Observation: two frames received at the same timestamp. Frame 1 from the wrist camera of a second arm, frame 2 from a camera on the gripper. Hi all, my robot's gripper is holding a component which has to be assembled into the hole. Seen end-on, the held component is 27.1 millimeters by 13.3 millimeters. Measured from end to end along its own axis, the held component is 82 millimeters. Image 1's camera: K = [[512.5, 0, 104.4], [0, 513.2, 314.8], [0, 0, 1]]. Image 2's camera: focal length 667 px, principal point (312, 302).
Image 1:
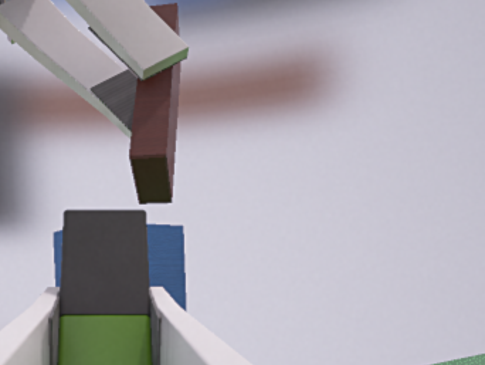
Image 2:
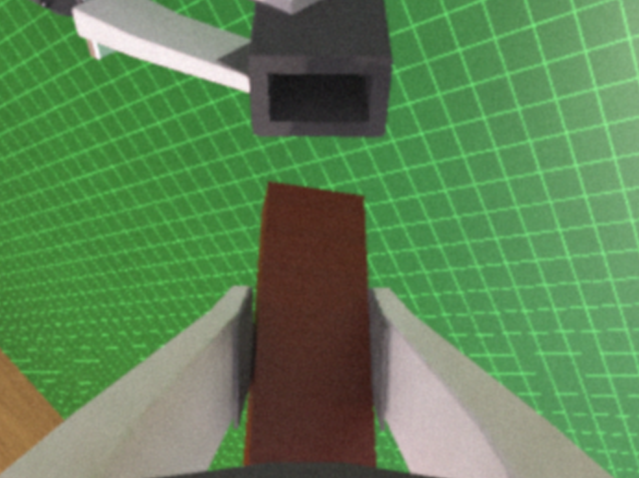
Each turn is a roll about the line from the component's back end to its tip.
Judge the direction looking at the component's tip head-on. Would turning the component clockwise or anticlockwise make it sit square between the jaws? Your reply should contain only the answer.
clockwise

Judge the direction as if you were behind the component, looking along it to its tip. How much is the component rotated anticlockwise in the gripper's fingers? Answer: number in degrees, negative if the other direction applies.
-11

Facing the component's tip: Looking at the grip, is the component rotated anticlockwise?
yes
